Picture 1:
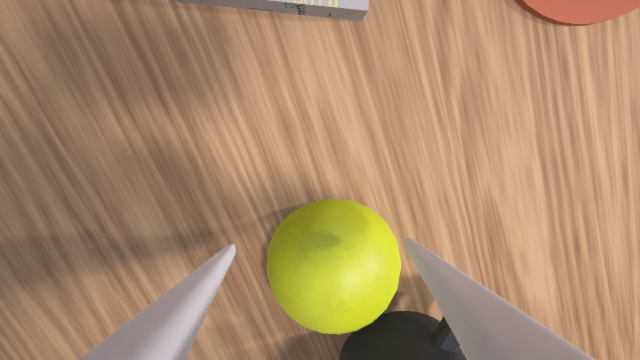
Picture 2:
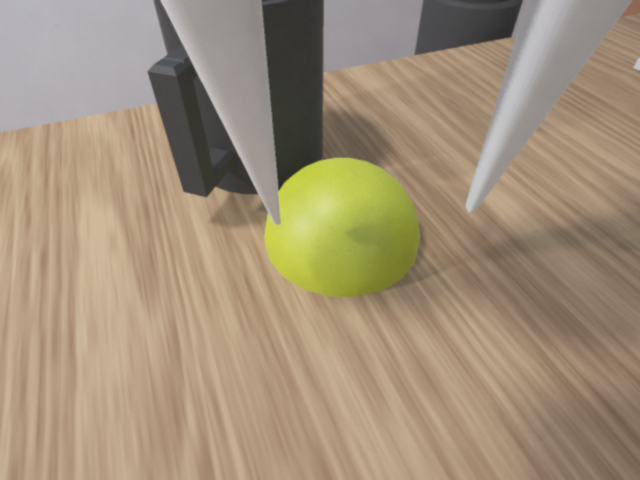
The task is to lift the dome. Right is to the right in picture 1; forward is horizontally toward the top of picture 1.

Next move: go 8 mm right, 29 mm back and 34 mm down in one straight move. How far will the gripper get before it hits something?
About 37 mm
